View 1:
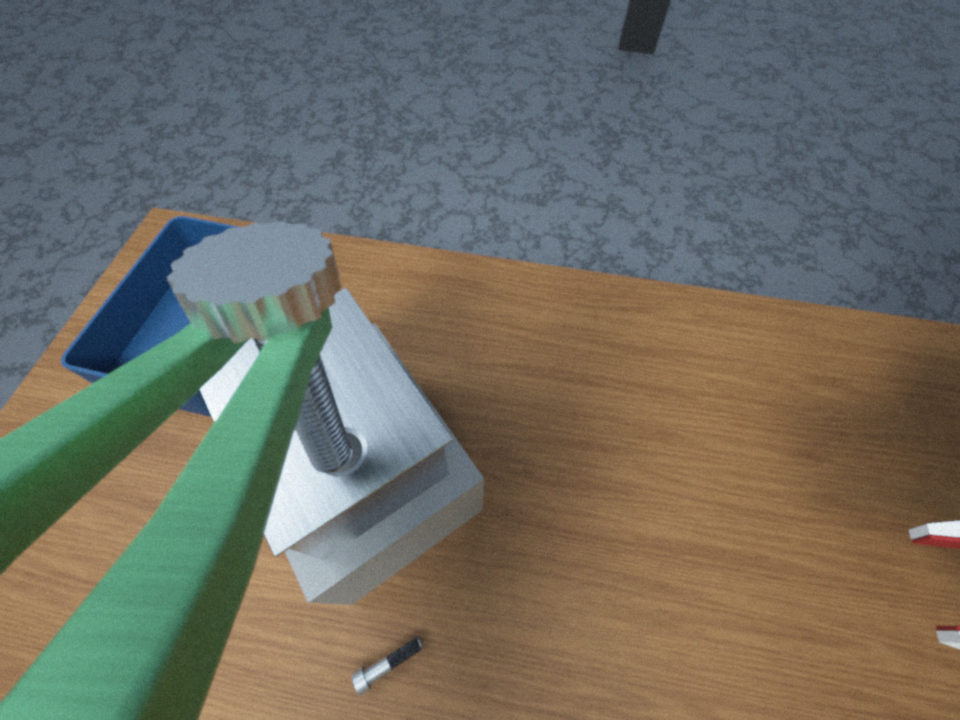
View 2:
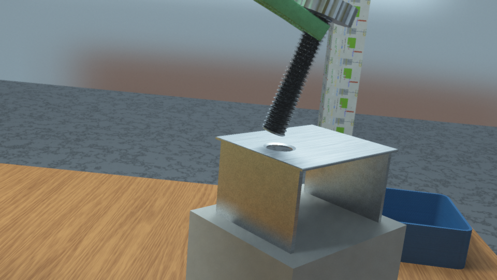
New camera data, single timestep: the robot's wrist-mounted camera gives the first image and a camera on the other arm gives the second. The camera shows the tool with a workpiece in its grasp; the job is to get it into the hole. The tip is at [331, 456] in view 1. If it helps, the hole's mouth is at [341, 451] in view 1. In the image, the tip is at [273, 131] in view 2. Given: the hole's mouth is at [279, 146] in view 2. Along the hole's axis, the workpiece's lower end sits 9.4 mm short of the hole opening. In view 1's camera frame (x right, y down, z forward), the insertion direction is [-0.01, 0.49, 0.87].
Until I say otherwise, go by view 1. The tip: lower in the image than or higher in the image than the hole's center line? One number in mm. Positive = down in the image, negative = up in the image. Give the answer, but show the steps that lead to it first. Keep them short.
Tip at [331, 456], hole at [341, 451]
Gap along the axis ≈ 9.4 mm
Pushed straight in, it lands at [338, 463]
Its miss has a component of 12.5 px down in the image
Scale that way ≈ 2.47 px/mm
Offset = 12.5 / 2.47 = 5.1 mm
So: 5.1
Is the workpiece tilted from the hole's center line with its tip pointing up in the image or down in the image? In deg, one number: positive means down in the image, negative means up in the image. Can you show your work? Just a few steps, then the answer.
Tip at [331, 456]
50 mm back along its center line: [294, 363]
If it were straight, that would be at [283, 404]
The difference has a component of 45.8 px up in the image
At about 3.13 px/mm, that's 45.8 / 3.13 = 14.6 mm
Its top leans asin(14.6 / 50) = 17° that way, so its tip points down in the image
So: 17
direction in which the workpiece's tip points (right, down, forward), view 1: [0.00, 0.72, 0.69]
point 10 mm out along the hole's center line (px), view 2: [281, 131]
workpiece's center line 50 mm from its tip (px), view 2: [304, 56]
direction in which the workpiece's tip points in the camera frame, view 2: [-0.37, 0.91, 0.19]
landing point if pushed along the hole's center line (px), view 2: [271, 146]
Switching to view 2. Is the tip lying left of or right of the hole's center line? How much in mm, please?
left, 5.0 mm
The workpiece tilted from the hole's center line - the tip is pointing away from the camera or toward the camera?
toward
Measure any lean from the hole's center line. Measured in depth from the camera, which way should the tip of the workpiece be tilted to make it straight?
Away from the camera
